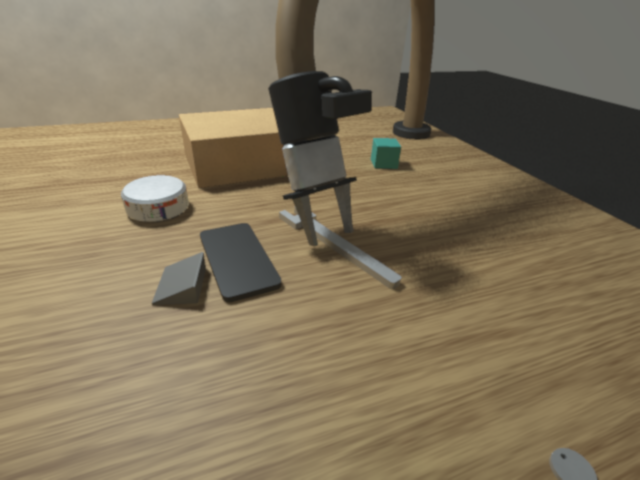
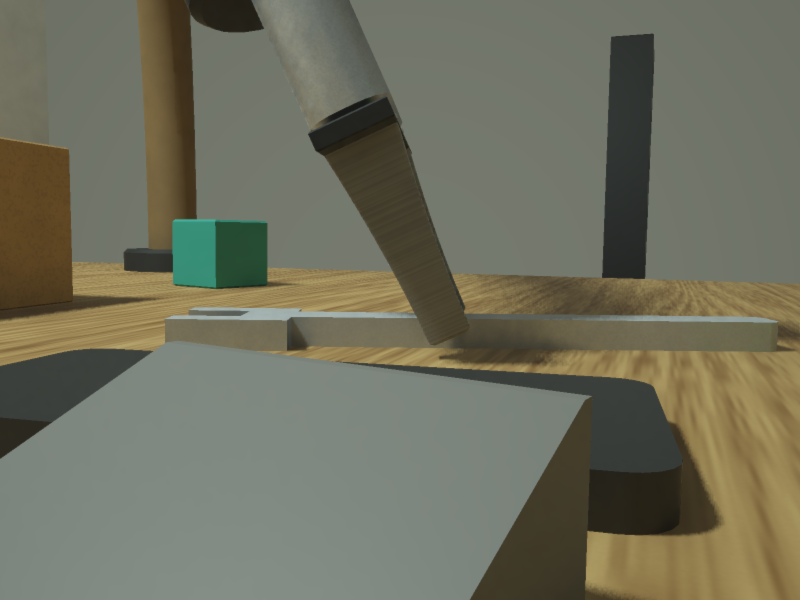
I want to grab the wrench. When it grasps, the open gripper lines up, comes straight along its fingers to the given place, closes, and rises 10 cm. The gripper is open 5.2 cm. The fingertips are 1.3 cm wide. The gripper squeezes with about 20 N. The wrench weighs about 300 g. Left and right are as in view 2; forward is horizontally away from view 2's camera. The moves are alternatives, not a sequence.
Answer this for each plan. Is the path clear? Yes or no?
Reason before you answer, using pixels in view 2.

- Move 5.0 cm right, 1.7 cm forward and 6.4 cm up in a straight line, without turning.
Path of the gripper's tip: (450, 326) to (589, 143)
Height above the table: 0.6 cm to 7.1 cm
Nothing is in the way.
Answer: Yes

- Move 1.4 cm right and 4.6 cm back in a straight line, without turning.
Path of the gripper's tip: (450, 326) to (511, 346)
Height above the table: 0.6 cm to 0.6 cm
After 1.9 cm, a finger hits the wrench at (484, 314).
Answer: No

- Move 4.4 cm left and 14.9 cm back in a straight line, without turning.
Path of the gripper's tip: (450, 326) to (213, 451)
Height above the table: 0.6 cm to 0.6 cm
After 1.9 cm, a finger hits the wrench at (453, 313).
Answer: No
